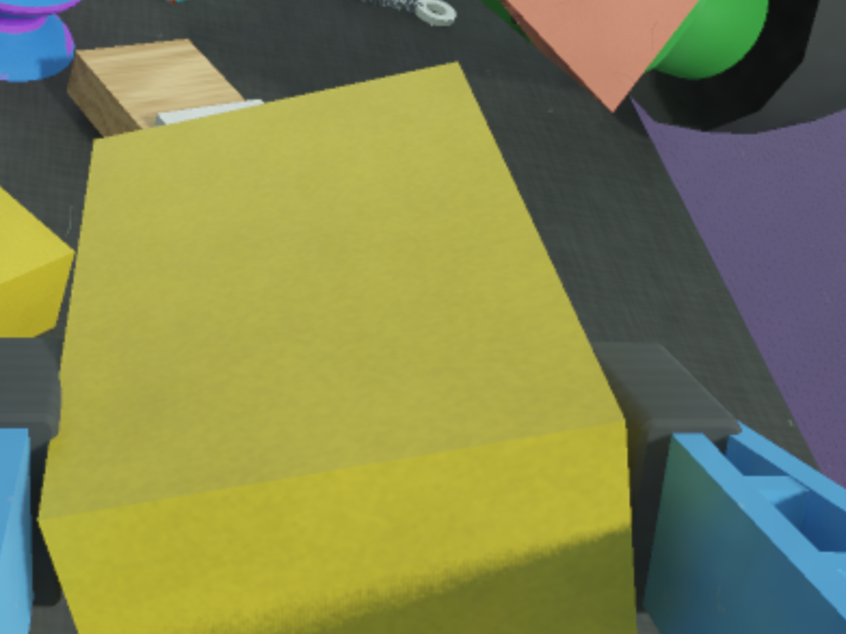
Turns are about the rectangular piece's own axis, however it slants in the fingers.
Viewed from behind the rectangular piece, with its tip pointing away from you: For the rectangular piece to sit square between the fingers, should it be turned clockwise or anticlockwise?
clockwise
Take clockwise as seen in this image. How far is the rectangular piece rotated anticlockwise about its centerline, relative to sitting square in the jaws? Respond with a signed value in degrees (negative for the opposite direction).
14
